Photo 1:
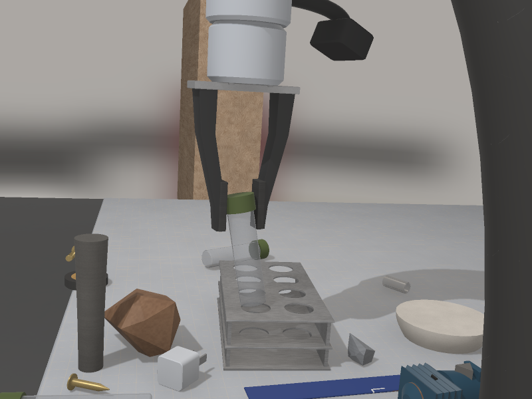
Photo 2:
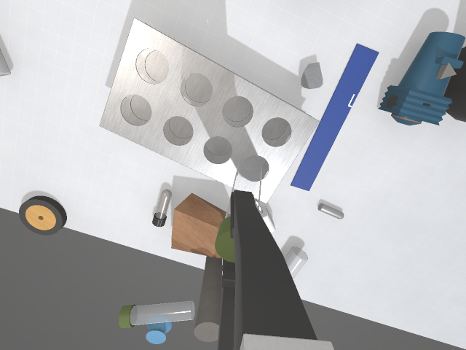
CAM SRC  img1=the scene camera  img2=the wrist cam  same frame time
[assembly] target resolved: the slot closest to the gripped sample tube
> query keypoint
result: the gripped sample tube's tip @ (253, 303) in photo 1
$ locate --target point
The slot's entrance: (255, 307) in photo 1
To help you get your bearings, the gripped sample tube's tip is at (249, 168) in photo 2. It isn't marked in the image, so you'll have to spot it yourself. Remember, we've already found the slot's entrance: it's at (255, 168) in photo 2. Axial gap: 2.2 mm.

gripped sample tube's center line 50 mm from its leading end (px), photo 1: (245, 247)
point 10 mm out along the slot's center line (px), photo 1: (256, 296)
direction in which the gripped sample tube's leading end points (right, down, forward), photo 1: [0.13, 0.98, 0.14]
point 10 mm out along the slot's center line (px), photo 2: (256, 172)
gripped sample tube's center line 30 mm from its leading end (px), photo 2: (246, 187)
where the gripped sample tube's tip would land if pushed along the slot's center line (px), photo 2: (249, 168)
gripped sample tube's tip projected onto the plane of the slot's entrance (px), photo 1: (253, 305)

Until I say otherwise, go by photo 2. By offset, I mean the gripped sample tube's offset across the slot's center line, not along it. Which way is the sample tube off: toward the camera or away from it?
Toward the camera, 1.8 mm.

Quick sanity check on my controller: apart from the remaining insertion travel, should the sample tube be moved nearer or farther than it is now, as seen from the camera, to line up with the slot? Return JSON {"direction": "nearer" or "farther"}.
{"direction": "farther"}

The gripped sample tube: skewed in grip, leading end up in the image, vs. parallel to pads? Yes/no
yes

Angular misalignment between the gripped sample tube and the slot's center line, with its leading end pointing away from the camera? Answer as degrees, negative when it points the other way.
-6

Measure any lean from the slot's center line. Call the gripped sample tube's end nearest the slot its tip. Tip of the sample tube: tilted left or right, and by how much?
Right by 10°
